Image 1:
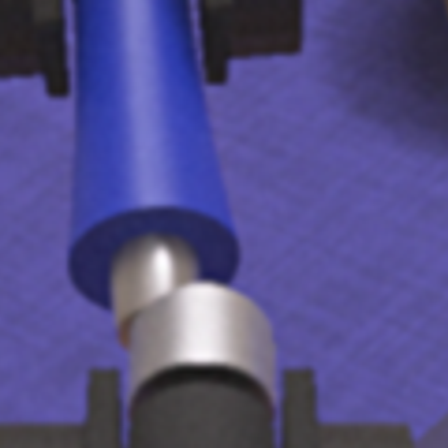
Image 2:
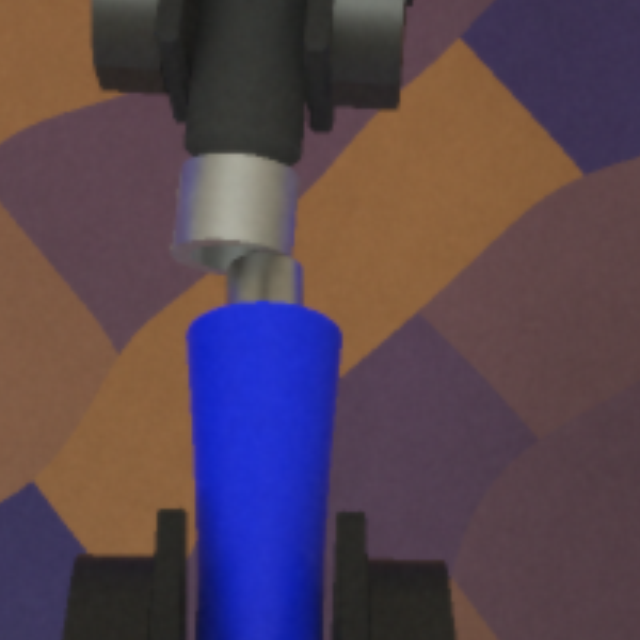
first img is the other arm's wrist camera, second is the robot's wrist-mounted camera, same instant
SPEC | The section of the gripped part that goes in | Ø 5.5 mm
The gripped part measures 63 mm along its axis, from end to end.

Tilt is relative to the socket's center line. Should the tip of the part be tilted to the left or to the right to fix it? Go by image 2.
The tip should be tilted to the right.
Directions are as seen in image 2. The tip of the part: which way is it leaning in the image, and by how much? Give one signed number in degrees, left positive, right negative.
4°
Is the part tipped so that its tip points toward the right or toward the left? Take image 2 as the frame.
Its tip points toward the left.
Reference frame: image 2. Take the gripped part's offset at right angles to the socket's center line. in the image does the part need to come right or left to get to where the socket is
left
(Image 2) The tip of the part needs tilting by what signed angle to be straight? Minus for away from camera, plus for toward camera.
+12°
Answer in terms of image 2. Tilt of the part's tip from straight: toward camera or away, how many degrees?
Away, 12°
